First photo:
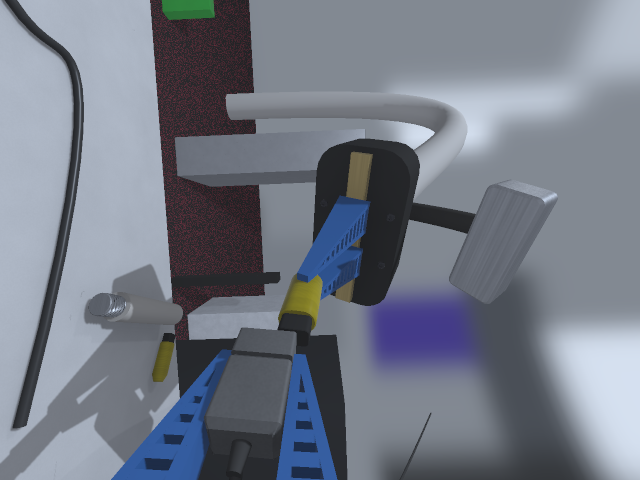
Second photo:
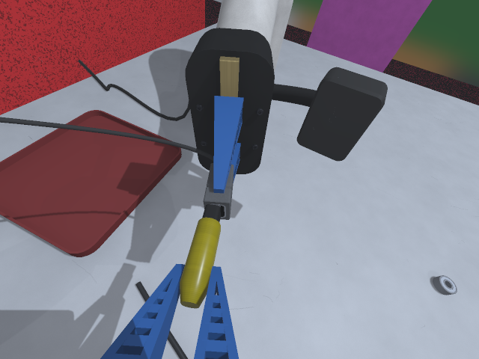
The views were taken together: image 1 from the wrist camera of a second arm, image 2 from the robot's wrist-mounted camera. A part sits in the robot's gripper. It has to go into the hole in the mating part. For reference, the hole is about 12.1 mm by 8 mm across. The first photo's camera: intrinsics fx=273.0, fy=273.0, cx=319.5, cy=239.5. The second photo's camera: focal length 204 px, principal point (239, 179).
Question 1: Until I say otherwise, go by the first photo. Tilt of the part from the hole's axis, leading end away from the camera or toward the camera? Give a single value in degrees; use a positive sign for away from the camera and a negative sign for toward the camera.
-4
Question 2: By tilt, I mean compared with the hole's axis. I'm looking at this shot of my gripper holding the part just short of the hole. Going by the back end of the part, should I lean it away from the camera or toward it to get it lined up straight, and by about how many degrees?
Toward the camera, 4°
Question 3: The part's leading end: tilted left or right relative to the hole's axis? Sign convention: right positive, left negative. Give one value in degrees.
-3
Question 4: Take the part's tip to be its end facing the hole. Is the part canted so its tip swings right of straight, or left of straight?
Left
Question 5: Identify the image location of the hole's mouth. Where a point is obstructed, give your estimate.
(269, 344)
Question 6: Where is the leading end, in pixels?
(292, 337)
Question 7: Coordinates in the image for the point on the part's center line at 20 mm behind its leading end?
(301, 303)
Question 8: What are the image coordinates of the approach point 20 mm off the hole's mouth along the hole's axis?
(279, 304)
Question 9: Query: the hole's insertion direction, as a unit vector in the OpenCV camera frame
[-0.05, 0.45, -0.89]
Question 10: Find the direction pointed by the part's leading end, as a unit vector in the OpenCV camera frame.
[-0.09, 0.38, -0.92]
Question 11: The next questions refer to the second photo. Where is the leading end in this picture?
(213, 211)
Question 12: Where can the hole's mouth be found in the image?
(217, 211)
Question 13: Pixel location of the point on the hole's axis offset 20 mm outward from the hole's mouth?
(212, 245)
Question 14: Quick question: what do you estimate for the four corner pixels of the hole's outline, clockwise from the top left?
(209, 204), (224, 205), (224, 217), (210, 216)
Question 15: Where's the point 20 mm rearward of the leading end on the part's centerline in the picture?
(204, 247)
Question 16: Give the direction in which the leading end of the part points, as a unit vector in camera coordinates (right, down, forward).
[0.12, -0.71, 0.69]
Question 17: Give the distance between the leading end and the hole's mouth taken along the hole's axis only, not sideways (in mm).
5
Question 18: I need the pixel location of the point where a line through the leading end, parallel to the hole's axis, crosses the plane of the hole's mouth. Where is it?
(214, 203)
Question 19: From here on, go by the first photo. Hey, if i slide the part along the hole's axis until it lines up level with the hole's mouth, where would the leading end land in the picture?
(290, 348)
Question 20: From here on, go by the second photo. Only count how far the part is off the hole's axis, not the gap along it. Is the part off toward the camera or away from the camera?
toward the camera
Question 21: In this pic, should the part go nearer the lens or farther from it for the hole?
Farther
